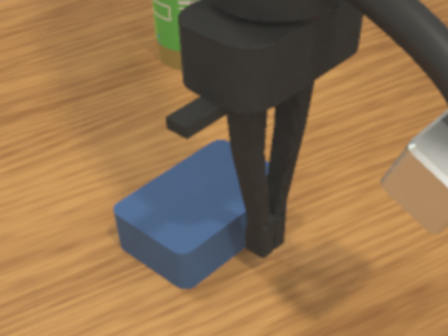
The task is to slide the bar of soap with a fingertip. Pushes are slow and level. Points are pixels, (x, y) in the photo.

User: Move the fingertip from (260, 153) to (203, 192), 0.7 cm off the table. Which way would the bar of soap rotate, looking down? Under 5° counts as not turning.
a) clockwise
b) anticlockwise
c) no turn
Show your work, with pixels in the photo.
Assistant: In the photo, it goes mostly left.
The center of mass is at (203, 210). Projected to the push's height, it's at (204, 218).
The push's line passes above the center of mass.
Pushing left, above the center of mass, turns it counterclockwise.
Answer: b
